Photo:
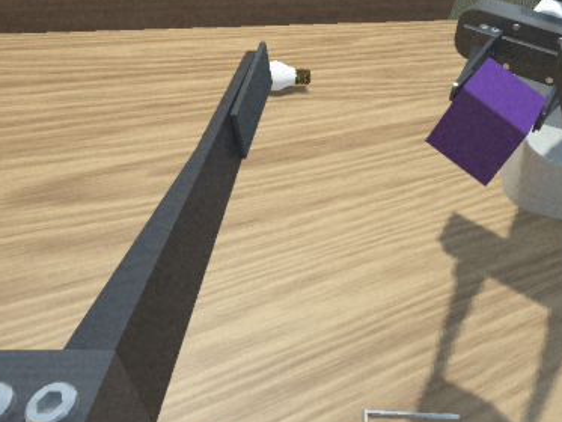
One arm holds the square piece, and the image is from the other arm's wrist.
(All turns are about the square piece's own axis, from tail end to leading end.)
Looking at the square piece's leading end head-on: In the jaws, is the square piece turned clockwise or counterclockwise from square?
Clockwise
